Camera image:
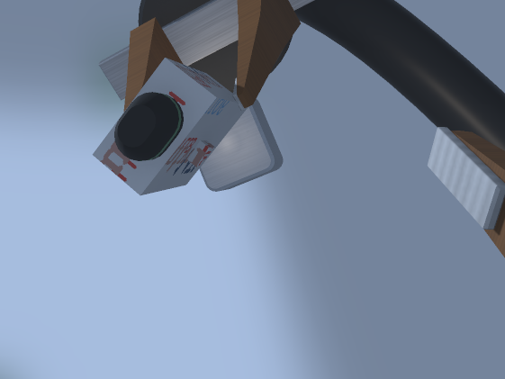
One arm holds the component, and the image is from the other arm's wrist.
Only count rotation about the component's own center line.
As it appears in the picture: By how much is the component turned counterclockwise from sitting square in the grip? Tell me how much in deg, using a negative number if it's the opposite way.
27
